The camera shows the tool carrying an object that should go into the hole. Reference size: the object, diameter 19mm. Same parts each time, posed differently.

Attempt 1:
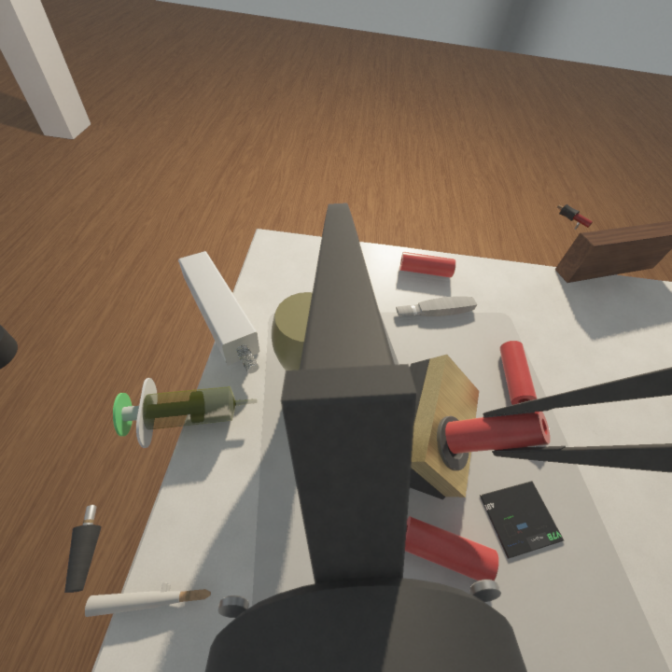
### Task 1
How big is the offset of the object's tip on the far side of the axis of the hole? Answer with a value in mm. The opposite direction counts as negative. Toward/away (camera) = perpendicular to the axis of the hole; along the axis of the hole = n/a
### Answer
-7.8
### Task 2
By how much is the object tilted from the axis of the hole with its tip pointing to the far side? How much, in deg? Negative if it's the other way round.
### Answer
-7
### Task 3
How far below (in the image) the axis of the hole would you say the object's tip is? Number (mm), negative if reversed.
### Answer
-3.2
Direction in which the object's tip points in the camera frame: [-0.78, 0.26, 0.57]

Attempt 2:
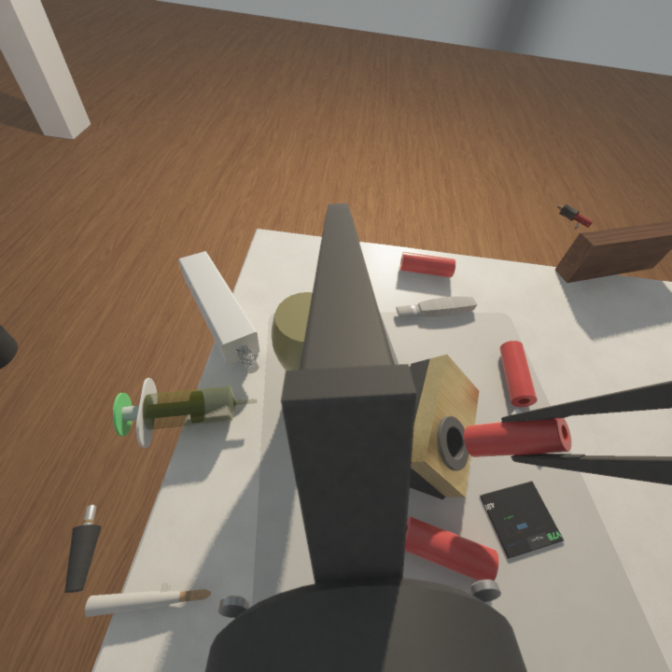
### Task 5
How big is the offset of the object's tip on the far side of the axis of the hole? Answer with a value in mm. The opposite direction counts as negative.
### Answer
0.0
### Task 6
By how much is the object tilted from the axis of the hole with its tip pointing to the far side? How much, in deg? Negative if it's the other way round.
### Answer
0
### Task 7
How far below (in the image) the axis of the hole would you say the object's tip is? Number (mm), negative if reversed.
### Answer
0.0
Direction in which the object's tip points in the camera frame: [-0.70, 0.26, 0.67]

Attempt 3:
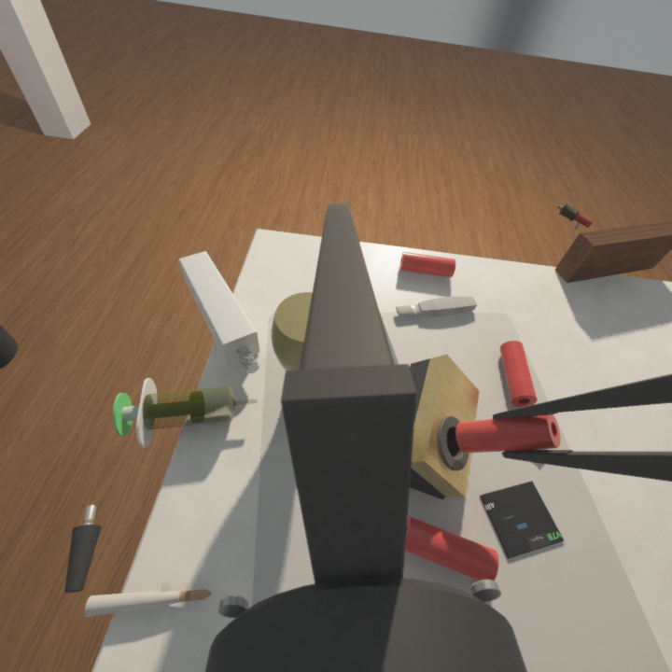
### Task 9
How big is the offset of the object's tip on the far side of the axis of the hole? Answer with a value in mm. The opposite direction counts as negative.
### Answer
+0.1
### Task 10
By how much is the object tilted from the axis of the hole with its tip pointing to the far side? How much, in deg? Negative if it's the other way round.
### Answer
-2
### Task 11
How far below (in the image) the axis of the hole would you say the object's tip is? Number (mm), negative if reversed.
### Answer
-2.6
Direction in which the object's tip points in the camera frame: [-0.72, 0.25, 0.65]

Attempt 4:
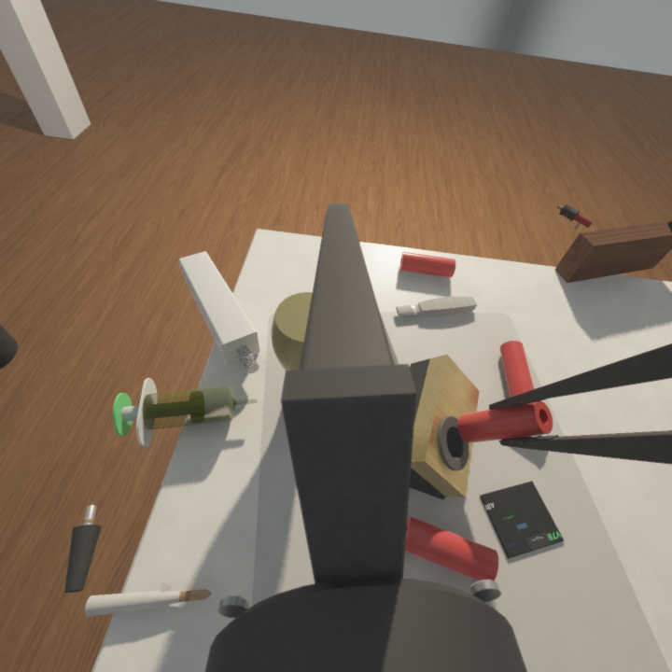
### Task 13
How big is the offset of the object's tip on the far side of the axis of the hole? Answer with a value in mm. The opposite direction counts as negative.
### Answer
+14.7
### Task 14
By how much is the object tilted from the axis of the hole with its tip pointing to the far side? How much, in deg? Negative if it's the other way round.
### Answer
+10
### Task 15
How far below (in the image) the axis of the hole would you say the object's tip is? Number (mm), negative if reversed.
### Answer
-8.1
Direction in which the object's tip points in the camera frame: [-0.56, 0.31, 0.77]

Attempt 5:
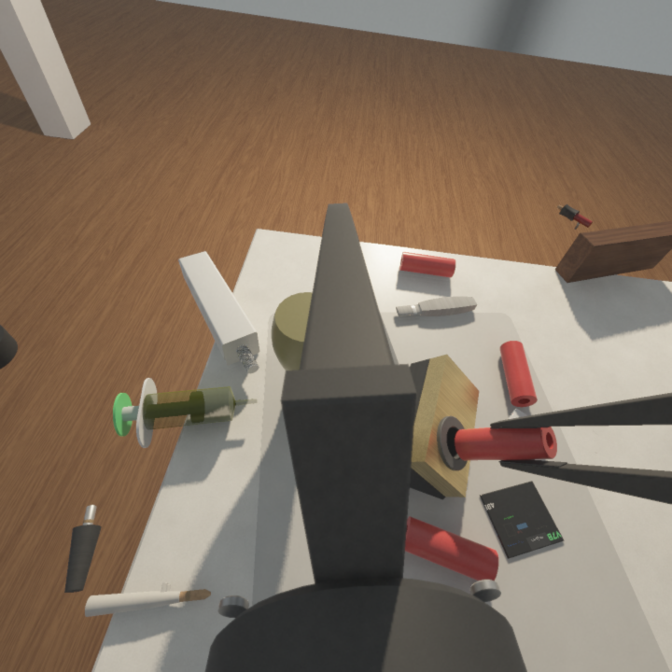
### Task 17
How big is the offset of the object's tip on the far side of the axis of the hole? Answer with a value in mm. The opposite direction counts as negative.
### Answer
+4.2
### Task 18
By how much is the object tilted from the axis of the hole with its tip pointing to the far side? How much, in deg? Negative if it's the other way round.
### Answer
+3
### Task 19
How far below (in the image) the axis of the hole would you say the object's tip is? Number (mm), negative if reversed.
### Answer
+1.8
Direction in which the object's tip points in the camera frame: [-0.66, 0.25, 0.71]

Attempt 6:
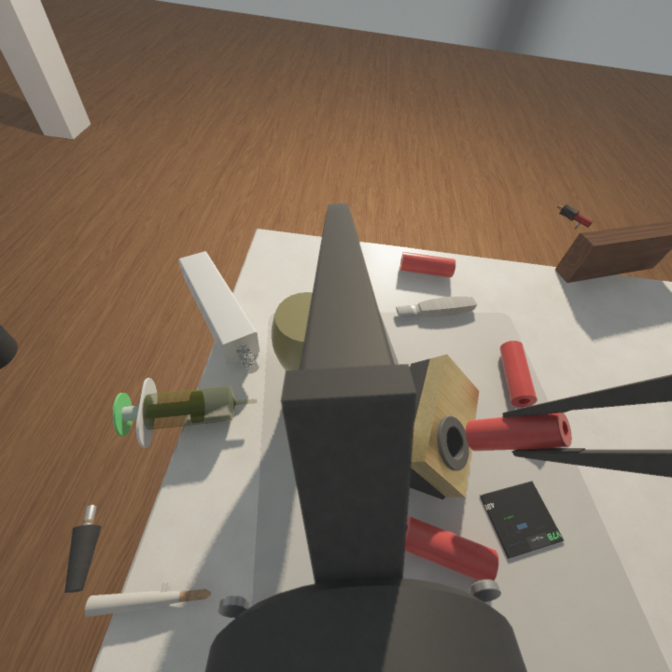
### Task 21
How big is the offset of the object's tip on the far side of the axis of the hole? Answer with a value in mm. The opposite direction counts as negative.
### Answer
+3.1
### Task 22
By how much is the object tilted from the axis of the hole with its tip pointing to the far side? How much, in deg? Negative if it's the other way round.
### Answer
0
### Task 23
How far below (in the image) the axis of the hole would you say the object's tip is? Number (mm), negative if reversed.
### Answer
-3.3
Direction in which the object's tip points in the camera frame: [-0.70, 0.24, 0.68]

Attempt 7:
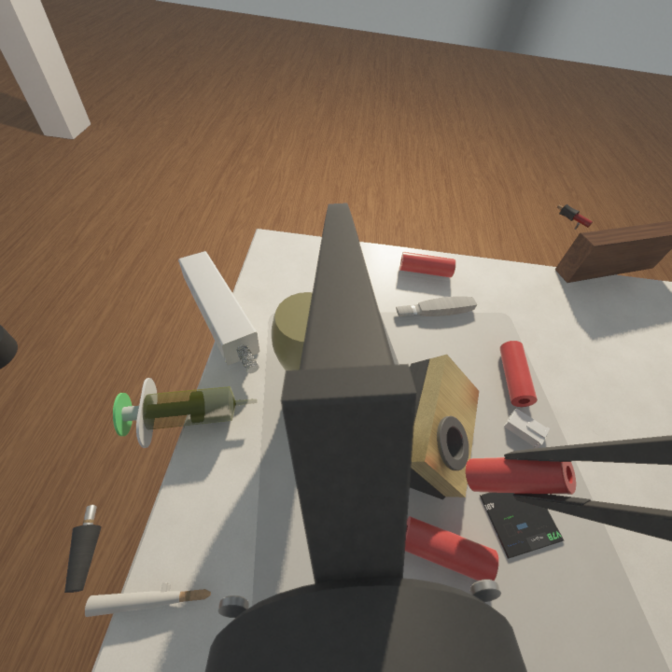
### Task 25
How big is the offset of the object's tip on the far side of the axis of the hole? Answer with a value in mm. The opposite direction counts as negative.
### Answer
-0.2
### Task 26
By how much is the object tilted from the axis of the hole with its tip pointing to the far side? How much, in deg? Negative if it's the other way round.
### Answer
0
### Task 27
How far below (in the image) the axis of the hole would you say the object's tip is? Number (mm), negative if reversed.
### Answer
+19.6
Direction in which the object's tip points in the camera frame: [-0.70, 0.25, 0.67]

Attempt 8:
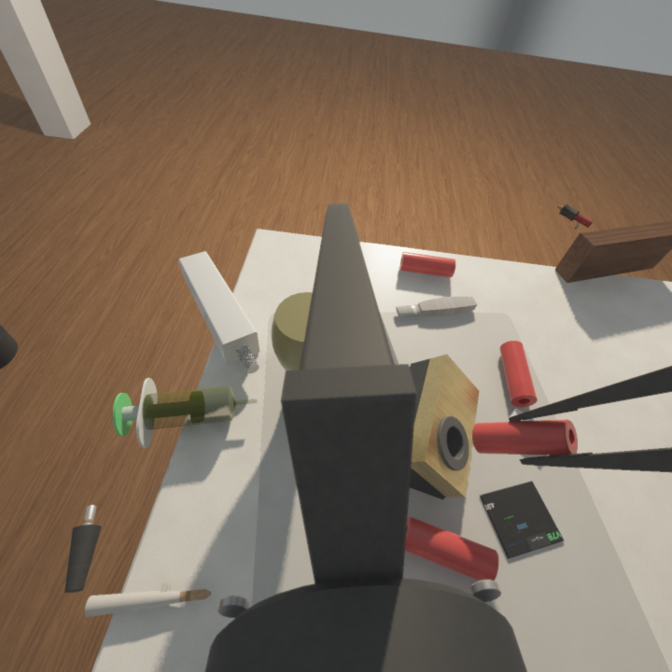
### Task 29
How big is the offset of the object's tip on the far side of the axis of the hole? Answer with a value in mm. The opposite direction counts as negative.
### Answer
+9.6
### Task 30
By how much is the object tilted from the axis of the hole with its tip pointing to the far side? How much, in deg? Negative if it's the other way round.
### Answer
+1
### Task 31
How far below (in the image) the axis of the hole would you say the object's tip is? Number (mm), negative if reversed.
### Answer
-1.5
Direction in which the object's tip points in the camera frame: [-0.69, 0.20, 0.70]
